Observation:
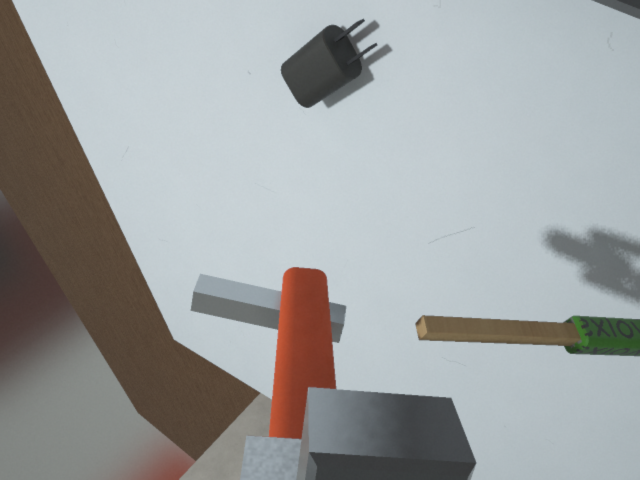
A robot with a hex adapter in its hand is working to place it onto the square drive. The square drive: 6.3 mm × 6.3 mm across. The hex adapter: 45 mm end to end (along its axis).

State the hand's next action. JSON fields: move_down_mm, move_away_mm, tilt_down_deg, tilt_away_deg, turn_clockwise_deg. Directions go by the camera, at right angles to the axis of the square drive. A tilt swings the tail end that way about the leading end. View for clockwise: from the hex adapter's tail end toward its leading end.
{"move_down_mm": 0.0, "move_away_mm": 3.6, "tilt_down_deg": 10, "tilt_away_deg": -12, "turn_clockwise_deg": 3}
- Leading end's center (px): (341, 324)
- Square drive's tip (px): (420, 327)
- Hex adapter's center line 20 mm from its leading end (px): (277, 310)
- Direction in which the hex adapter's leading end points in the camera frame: [0.98, 0.22, 0.01]
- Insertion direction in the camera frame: [0.97, 0.09, 0.24]
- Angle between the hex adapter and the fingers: 95.0 deg
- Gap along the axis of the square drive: 28 mm
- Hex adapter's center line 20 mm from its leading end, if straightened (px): (277, 321)
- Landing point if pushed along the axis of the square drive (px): (426, 328)
